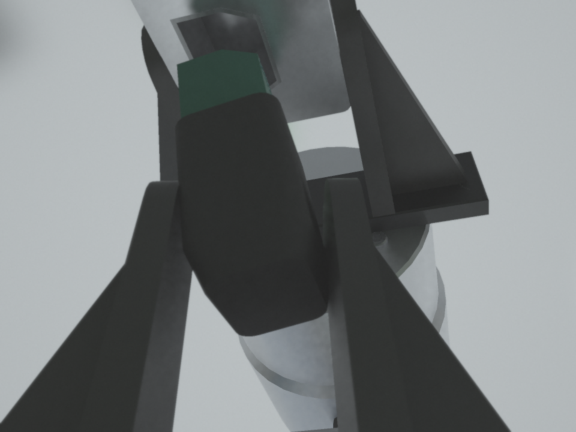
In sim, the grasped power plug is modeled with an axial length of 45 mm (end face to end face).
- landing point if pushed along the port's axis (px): [234, 67]
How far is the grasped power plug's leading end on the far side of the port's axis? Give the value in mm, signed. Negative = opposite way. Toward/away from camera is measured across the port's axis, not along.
+2
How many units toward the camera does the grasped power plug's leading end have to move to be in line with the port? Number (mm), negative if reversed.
+2
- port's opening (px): [231, 59]
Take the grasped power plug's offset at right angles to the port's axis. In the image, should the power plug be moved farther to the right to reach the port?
No
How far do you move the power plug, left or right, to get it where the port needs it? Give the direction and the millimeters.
1 mm left
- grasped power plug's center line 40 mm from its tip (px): [264, 271]
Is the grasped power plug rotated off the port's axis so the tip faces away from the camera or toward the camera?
away
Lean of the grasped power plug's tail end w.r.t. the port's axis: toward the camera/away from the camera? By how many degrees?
toward, 3°
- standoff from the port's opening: 8 mm
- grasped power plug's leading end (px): [233, 94]
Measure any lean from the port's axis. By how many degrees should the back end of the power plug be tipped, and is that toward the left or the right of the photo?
8°, toward the left.
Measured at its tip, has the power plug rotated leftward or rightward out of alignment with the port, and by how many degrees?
Leftward, 8°
